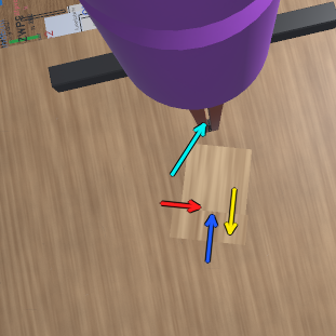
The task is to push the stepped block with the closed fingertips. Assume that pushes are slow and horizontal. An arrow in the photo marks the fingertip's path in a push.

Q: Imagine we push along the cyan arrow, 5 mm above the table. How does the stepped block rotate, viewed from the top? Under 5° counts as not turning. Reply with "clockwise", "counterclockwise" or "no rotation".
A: clockwise

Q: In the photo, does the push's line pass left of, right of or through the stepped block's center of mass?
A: Left of it

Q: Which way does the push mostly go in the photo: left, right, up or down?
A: up
